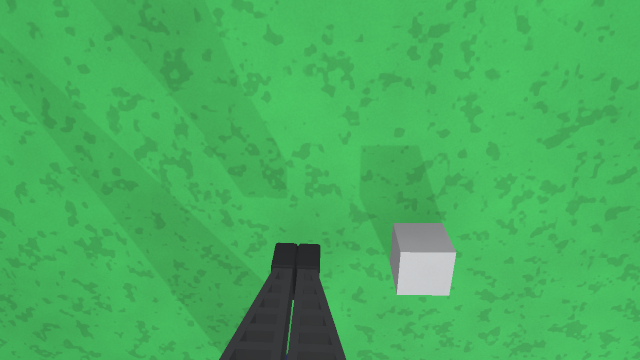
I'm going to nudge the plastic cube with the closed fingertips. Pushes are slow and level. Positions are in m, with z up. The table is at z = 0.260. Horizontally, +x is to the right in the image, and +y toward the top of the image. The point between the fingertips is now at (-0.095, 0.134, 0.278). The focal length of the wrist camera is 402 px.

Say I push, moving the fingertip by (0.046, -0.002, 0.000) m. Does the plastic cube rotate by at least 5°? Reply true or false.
false
